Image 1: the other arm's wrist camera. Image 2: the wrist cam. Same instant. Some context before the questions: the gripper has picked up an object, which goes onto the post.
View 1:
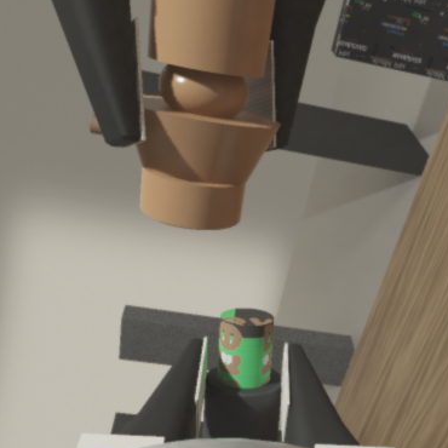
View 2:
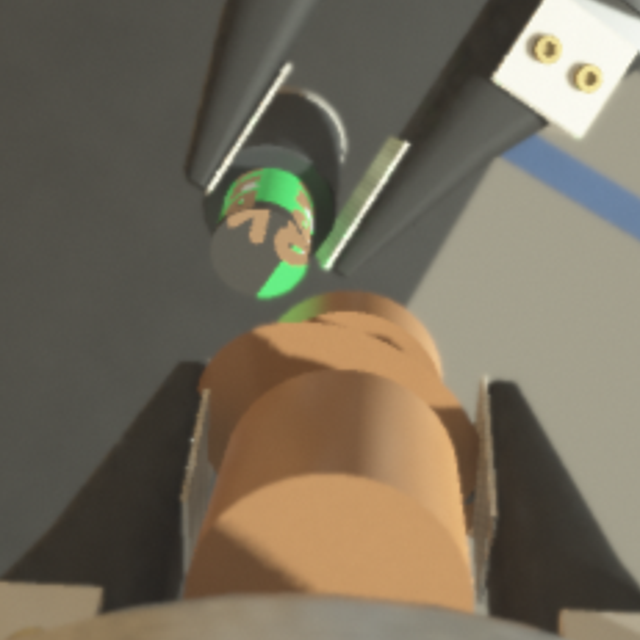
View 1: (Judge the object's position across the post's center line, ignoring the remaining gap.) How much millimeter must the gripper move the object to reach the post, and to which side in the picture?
15 mm to the right
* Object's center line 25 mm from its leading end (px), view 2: x=343, y=449
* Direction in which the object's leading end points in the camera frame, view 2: [-0.03, -0.27, 0.96]
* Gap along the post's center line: 27 mm
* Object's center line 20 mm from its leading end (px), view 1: x=199, y=129
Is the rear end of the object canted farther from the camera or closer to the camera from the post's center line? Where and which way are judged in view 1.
Closer
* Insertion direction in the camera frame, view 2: [-0.03, -0.43, 0.90]
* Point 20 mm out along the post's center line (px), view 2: x=245, y=312
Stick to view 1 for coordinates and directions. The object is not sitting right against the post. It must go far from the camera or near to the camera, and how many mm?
Far from the camera, by 2 mm.
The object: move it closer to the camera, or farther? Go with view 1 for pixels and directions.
Farther
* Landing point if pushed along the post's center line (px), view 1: x=188, y=316
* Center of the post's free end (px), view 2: x=259, y=253
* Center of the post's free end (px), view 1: x=247, y=316
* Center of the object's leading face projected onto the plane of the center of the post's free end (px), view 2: x=354, y=291
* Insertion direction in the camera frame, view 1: [-0.07, 0.94, 0.33]
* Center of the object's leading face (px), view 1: x=191, y=212
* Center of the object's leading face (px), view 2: x=349, y=378
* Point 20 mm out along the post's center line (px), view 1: x=251, y=243
